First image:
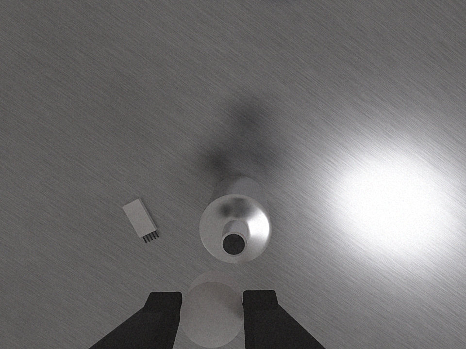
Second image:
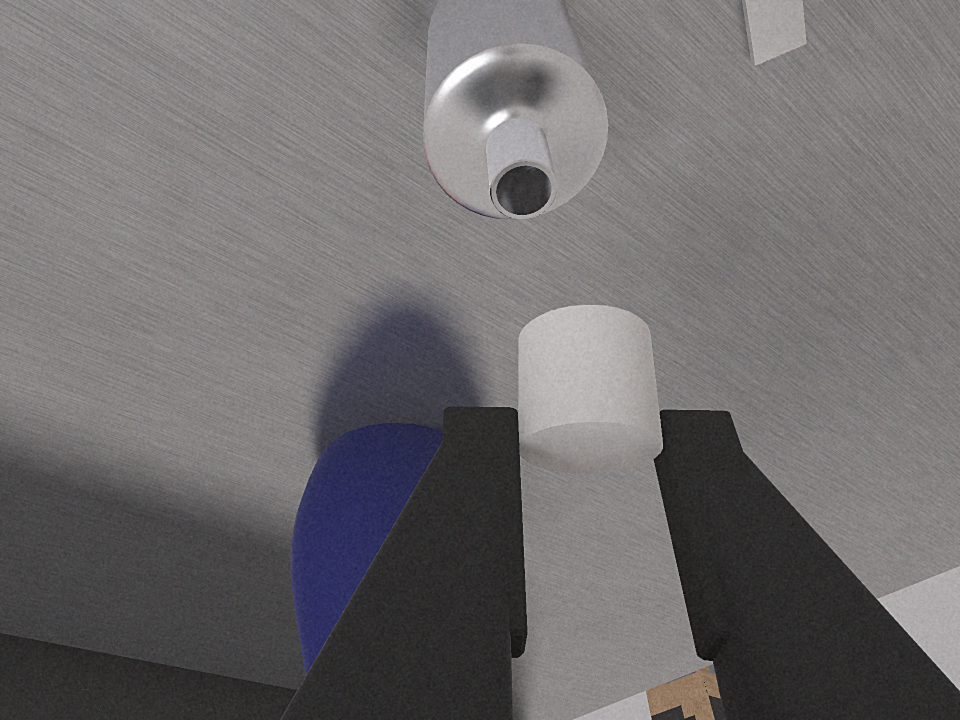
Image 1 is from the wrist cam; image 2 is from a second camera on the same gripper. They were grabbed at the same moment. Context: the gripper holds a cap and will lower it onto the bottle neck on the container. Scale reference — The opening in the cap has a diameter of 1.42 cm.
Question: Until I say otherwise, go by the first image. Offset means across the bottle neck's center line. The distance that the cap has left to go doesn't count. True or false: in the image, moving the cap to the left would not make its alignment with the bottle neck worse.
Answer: False
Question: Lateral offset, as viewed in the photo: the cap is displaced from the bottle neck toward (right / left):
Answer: Left
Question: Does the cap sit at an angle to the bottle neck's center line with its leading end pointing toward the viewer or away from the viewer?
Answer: away
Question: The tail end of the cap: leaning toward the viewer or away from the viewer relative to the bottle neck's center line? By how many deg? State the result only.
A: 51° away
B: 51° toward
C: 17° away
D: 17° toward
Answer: D
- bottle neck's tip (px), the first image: [233, 244]
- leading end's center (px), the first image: [214, 298]
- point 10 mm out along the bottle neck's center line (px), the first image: [232, 253]
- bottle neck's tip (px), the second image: [523, 191]
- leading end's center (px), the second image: [583, 339]
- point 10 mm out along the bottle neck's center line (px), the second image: [528, 220]
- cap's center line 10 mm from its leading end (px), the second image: [586, 402]
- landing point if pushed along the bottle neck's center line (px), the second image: [549, 183]
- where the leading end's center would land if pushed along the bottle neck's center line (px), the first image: [223, 247]
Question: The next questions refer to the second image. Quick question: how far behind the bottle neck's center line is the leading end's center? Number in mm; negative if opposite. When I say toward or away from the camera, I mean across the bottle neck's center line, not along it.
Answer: -0.4
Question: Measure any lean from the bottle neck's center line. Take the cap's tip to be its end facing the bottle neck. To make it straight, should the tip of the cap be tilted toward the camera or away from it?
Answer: The tip should be tilted 15° away from the camera.
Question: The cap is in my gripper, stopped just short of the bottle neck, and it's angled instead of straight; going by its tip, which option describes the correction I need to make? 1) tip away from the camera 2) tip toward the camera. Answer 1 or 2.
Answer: 1
